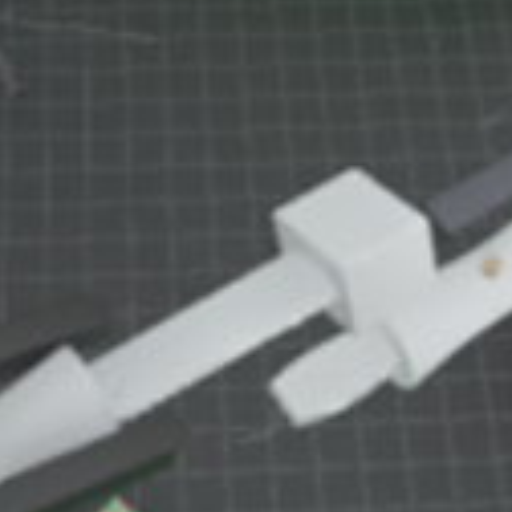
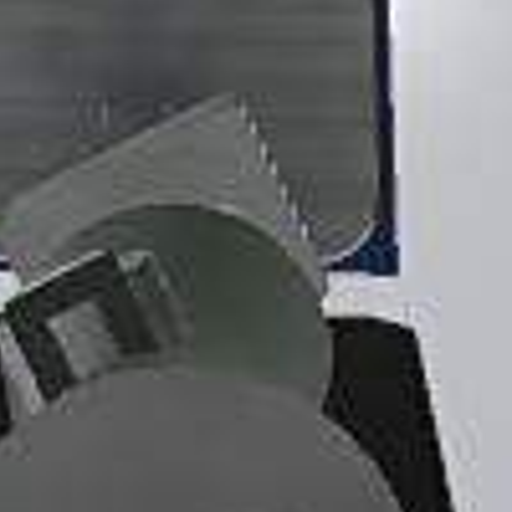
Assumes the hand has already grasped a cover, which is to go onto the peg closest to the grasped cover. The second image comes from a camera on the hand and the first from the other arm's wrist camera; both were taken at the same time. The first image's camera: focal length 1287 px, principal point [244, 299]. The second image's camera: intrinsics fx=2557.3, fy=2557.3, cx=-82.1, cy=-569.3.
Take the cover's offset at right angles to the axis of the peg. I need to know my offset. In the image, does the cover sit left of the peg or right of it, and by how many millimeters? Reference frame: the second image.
Right of it, 1.6 mm

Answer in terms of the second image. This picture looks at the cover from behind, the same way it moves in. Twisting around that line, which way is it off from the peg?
Counterclockwise.

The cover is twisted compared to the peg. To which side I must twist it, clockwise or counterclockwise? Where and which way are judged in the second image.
Clockwise

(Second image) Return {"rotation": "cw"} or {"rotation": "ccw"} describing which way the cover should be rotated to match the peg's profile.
{"rotation": "cw"}

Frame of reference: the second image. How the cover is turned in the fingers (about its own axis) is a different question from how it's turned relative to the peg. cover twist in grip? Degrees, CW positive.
-26°
